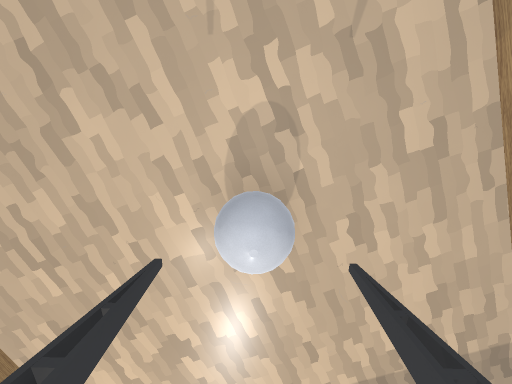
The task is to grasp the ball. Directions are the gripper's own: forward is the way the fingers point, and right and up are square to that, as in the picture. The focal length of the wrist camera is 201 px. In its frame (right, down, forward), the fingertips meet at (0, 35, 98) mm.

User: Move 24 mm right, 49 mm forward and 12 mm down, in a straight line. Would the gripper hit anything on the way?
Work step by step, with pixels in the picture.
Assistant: Path of the gripper's tip: (255, 264) to (288, 238)
Height above the table: 91 mm to 42 mm
After 47 mm, a finger hits the ball at (219, 240).
Answer: Yes
